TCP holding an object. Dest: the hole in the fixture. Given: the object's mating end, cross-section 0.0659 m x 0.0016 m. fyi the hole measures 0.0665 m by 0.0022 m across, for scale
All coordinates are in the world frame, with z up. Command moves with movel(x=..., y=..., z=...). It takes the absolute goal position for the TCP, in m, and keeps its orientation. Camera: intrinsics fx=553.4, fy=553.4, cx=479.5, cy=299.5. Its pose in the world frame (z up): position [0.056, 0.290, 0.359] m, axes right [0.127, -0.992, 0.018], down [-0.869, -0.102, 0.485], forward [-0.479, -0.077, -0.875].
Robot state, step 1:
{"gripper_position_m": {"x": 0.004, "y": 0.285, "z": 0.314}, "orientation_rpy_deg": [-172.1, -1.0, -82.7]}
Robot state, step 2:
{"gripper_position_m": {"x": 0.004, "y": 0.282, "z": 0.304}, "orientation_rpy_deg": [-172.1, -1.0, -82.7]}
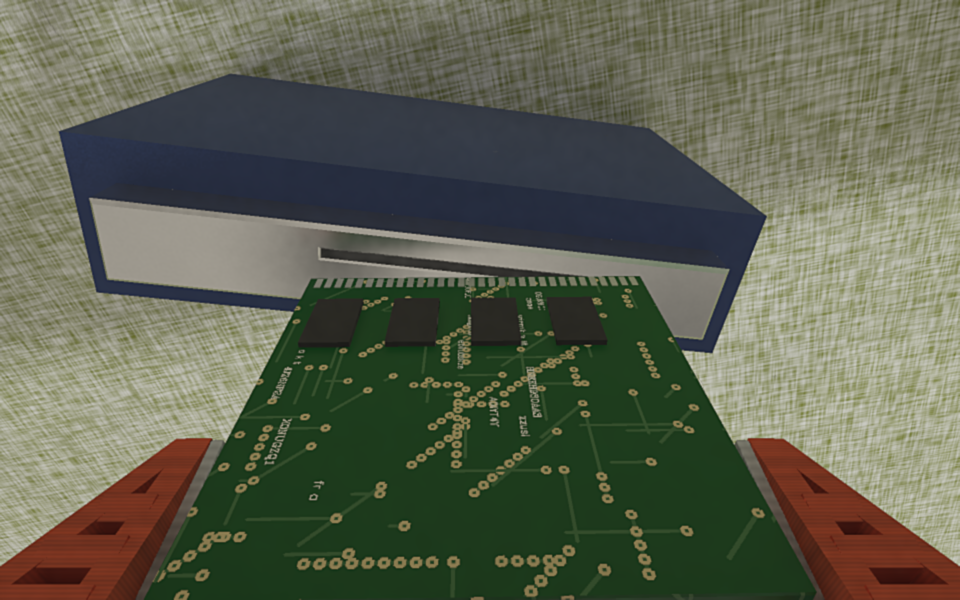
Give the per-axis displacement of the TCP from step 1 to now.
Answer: {"x": 0.000, "y": -0.003, "z": -0.010}
